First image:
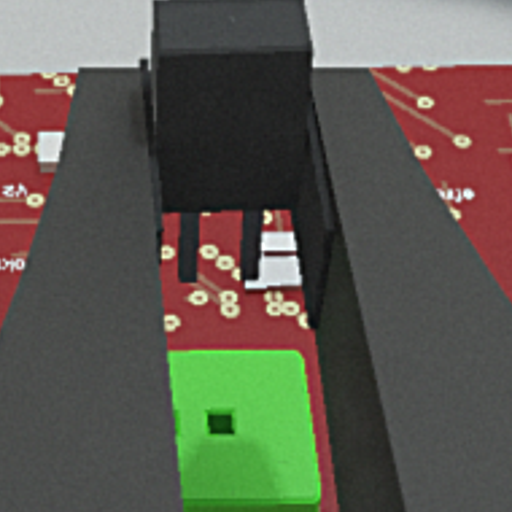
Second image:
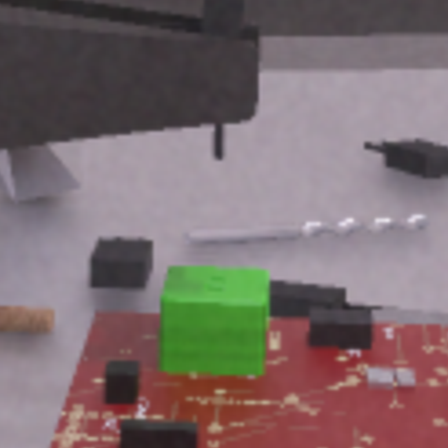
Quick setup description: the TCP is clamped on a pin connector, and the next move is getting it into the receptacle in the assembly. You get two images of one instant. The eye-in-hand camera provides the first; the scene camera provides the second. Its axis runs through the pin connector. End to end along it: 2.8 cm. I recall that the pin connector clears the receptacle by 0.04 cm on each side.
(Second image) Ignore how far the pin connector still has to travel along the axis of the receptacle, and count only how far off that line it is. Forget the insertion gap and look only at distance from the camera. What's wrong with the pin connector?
Too close to the camera.
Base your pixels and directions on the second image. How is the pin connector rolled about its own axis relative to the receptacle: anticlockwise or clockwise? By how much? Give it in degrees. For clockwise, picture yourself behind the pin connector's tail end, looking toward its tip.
1° anticlockwise
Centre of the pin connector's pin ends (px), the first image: x=218, y=274
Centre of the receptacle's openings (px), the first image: x=192, y=422
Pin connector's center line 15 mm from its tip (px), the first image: x=224, y=148
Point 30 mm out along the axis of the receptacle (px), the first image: x=202, y=198
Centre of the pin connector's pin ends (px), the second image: x=218, y=155
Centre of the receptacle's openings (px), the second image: x=216, y=282
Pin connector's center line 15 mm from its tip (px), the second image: x=221, y=60
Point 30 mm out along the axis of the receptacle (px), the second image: x=222, y=96
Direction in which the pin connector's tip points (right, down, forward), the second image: [-0.05, 0.98, 0.21]
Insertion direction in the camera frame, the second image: [-0.05, 0.98, 0.21]
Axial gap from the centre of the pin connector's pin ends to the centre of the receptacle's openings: 21 mm
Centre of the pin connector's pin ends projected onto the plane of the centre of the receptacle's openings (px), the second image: x=213, y=285
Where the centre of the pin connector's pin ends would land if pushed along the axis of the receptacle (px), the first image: x=210, y=425
